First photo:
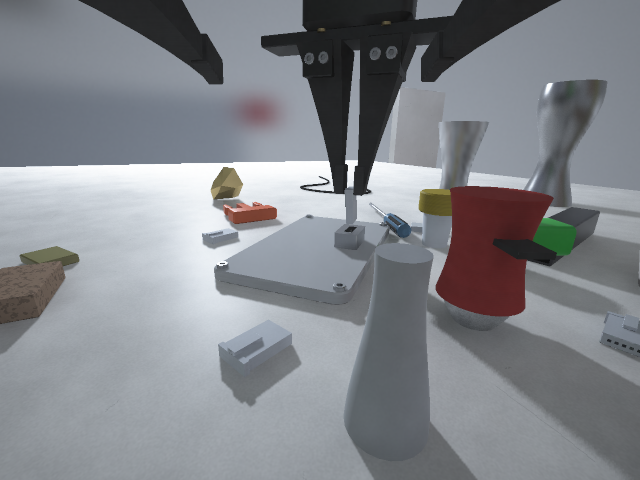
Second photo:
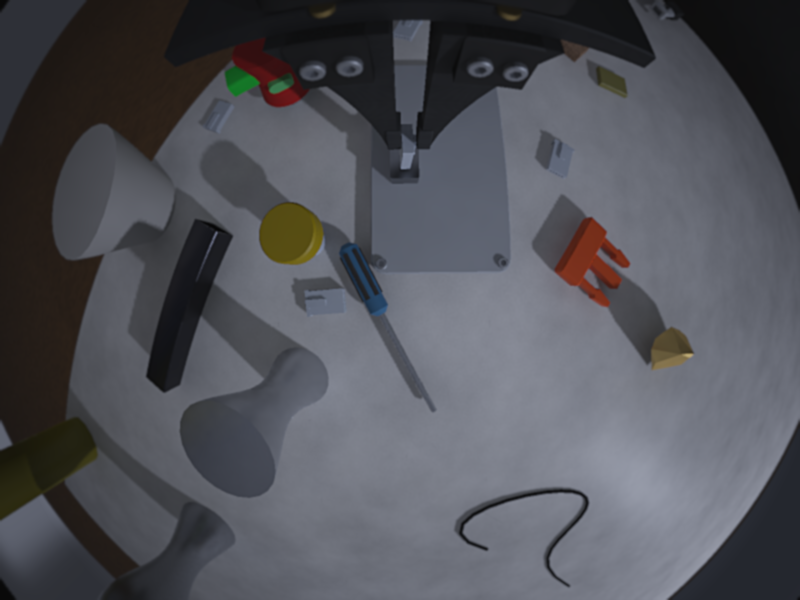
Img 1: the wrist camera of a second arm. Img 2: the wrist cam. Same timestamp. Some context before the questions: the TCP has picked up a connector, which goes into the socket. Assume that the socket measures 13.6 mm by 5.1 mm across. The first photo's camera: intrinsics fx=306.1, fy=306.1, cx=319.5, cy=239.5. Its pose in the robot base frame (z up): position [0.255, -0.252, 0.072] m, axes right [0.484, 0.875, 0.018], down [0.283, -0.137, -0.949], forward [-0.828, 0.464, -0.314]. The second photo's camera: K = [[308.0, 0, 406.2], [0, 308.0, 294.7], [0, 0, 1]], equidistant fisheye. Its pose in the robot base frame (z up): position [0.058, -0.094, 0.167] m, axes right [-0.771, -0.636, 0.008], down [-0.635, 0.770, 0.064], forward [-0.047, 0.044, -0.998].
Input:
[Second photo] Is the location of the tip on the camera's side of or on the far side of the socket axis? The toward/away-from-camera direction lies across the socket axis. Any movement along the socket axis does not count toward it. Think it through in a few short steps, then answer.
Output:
The second photo: tip at (404, 157), socket at (404, 157)
The first photo: tip at (351, 221), socket at (350, 229)
Let g be the gap along the axis, d the offset away from the second photo's camera, and s the offset to the right in the second photo
s ≈ 0.0 mm
In the second photo it looks 0.1 mm out along the axis: 0.37 g + 0.93 d = 0.1
In the first photo it looks 5.1 mm out along the axis: 0.96 g - 0.27 d + 0.07 s = 5.1
Solving: g = 4.8 mm, d = -1.8 mm
So: Camera's side
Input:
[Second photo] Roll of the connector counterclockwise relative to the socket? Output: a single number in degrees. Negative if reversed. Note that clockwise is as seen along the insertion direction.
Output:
3
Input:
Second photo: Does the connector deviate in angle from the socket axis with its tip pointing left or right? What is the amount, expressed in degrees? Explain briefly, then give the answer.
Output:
Tip at (404, 157)
20 mm back along its center line: (407, 139)
If it were straight, that would be at (404, 140)
The difference has a component of 3.0 px right
At about 2.31 px/mm, that's 3.0 / 2.31 = 1.3 mm
Its rear end leans asin(1.3 / 20) = 4° that way, so its tip points left
So: Left, 4°
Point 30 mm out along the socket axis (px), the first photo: (352, 182)
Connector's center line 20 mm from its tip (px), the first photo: (351, 190)
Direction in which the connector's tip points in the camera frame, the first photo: [0.05, 0.95, 0.31]
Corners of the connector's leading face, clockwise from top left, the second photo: (398, 145), (407, 145), (409, 168), (400, 169)
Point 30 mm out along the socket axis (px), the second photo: (404, 131)
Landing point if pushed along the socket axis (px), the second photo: (404, 160)
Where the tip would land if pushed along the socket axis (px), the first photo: (351, 228)
